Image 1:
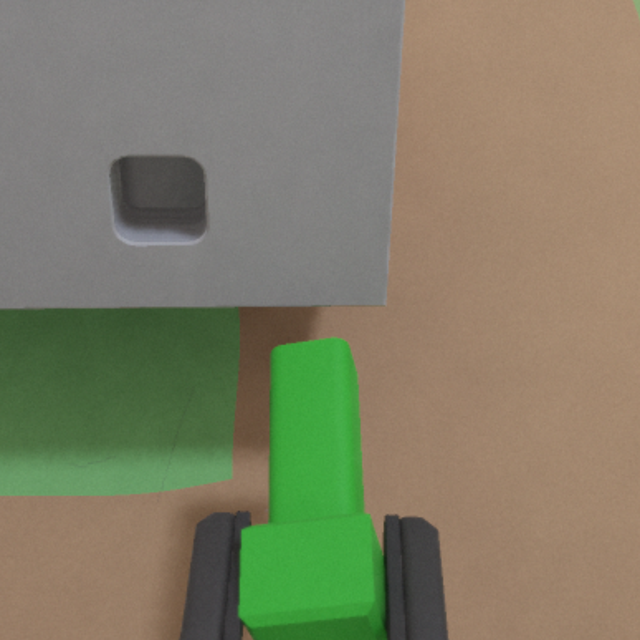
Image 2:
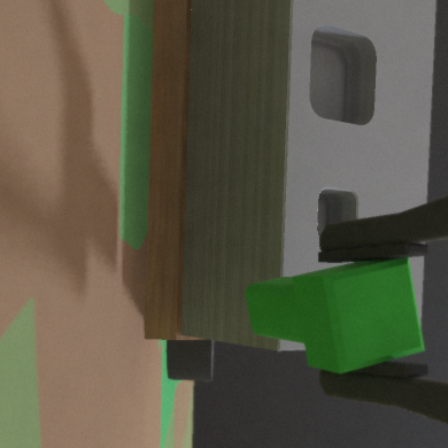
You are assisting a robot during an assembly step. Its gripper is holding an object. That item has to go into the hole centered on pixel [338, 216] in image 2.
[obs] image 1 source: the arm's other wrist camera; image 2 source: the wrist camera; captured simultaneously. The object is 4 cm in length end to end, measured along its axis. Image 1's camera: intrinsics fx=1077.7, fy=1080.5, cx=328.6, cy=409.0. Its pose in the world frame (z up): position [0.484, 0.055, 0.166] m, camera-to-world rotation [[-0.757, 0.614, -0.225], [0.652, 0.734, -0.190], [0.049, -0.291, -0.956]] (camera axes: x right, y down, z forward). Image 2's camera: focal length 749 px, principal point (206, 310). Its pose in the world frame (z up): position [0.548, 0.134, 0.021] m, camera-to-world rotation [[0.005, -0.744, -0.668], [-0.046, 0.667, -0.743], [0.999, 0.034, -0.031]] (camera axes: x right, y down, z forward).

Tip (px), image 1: (314, 366)
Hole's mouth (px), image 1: (158, 201)
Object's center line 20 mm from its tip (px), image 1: (317, 493)
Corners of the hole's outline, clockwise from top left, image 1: (107, 157), (203, 157), (207, 243), (116, 243)
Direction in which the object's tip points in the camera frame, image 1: [-0.02, -0.80, 0.60]
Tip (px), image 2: (272, 306)
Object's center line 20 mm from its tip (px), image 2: (317, 309)
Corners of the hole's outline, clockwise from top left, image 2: (319, 187), (358, 192), (355, 243), (317, 241)
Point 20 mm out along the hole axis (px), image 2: (409, 211)
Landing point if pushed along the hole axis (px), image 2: (257, 304)
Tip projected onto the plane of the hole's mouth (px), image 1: (313, 346)
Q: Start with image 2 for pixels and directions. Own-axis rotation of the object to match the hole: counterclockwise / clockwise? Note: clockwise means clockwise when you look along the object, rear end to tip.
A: Clockwise
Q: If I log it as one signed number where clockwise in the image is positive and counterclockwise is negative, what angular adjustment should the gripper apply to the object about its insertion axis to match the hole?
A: 13°
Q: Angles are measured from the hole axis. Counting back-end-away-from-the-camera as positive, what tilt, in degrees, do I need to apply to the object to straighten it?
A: 16 degrees
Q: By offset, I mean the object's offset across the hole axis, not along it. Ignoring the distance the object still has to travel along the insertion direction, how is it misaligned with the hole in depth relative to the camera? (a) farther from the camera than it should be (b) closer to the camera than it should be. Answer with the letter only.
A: b
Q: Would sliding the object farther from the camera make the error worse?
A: No
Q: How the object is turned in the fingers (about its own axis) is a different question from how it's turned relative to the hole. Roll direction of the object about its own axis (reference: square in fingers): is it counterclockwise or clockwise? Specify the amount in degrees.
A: Counterclockwise, 12°
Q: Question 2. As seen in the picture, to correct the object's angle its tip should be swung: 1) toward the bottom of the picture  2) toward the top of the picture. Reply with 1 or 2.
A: 2
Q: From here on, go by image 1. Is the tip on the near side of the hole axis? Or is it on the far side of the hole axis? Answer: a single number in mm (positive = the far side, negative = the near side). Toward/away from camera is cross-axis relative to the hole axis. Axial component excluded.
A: 20.7
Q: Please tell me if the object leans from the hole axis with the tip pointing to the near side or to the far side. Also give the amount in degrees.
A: Near side, 16°
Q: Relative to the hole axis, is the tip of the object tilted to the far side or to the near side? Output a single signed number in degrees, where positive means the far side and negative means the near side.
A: -16
